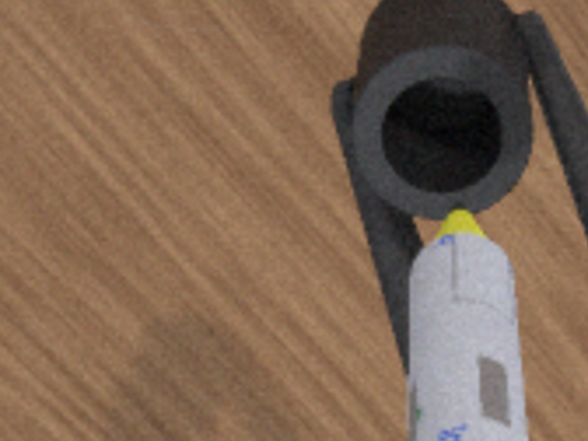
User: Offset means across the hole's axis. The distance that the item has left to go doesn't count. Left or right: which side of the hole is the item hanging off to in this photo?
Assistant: right

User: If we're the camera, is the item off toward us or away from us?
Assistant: away from us
